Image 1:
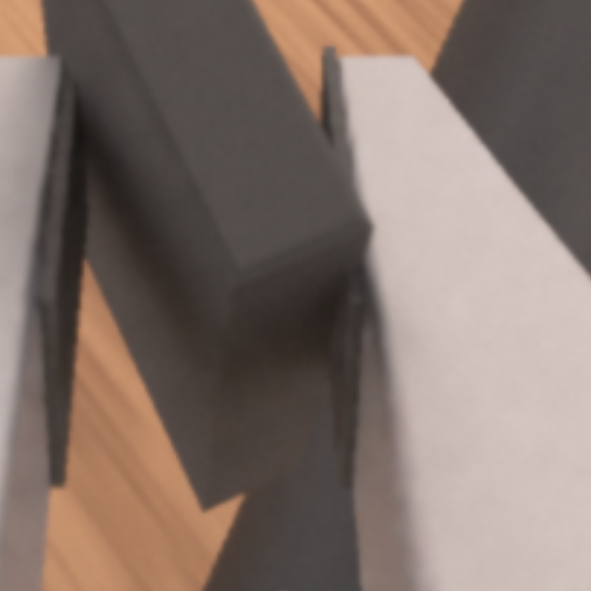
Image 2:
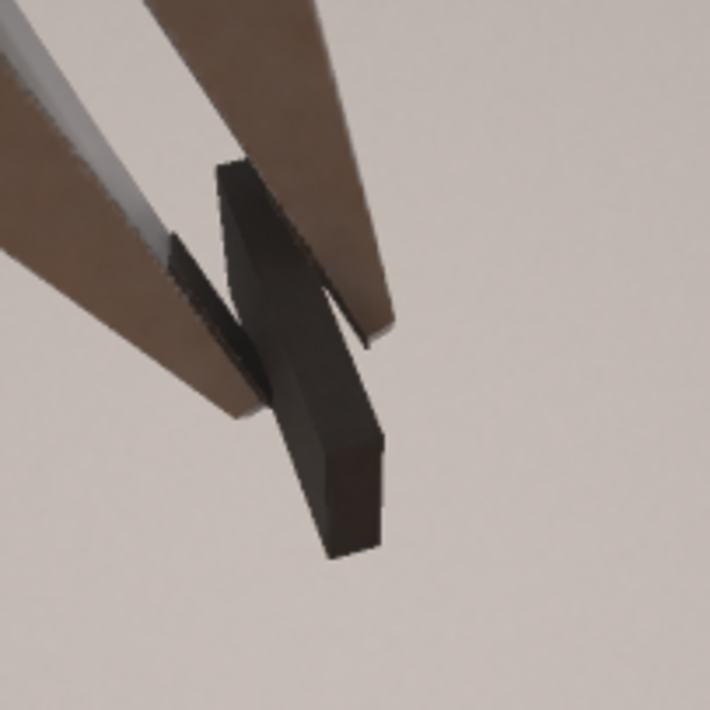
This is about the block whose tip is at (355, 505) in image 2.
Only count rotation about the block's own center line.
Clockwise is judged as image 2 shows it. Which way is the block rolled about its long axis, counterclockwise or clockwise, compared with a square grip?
Clockwise
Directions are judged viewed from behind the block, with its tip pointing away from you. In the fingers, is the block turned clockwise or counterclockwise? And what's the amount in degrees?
Counterclockwise, 25.1°
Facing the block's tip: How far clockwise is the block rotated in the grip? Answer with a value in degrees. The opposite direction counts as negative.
25.1
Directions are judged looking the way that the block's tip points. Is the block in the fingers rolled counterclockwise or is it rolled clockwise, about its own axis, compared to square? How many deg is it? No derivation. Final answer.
Counterclockwise, 25.1°
